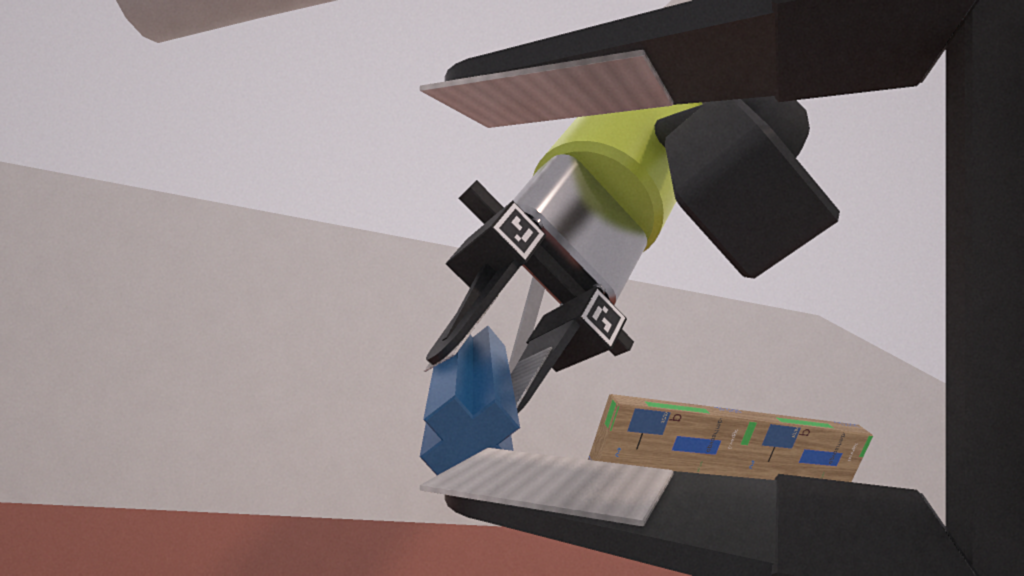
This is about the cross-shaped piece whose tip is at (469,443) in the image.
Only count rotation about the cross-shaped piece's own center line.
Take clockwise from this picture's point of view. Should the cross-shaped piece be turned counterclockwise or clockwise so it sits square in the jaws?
Counterclockwise

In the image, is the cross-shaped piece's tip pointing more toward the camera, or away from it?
Toward

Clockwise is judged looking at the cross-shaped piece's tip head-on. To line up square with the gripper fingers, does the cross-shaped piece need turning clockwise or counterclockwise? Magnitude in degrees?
6° counterclockwise

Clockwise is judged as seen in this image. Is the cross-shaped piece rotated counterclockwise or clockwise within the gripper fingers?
Clockwise
